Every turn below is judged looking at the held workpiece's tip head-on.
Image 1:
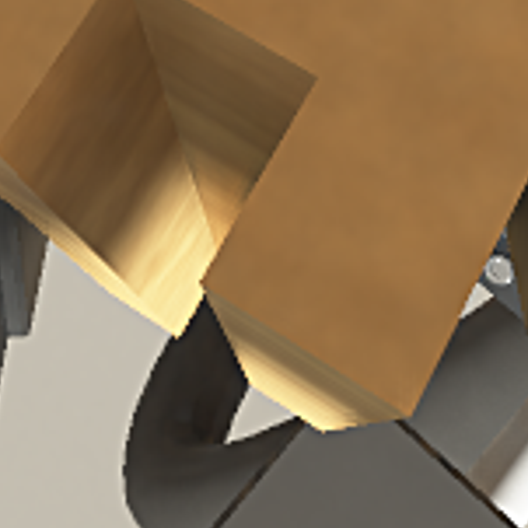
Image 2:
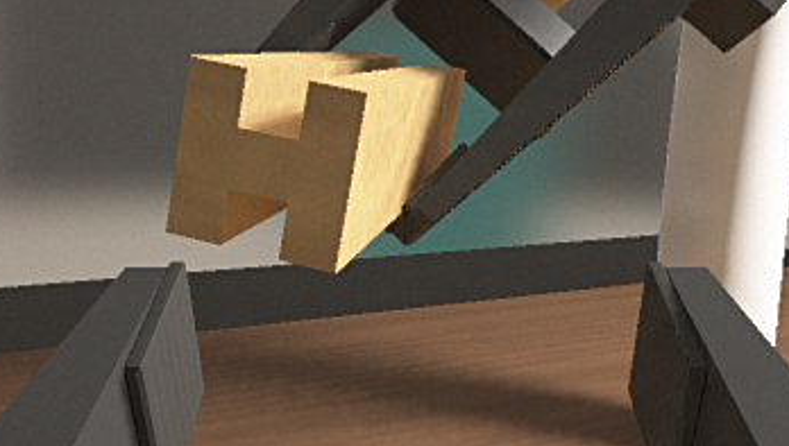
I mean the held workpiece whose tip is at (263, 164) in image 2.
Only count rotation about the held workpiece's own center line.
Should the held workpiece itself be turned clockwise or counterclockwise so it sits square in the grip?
clockwise
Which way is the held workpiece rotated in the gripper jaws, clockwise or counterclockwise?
counterclockwise
